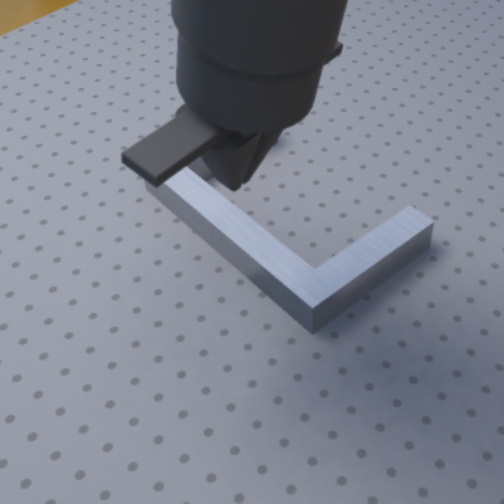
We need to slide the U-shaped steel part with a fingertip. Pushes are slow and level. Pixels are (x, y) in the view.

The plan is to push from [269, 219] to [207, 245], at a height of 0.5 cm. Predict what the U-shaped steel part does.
It slides along with almost no turn.
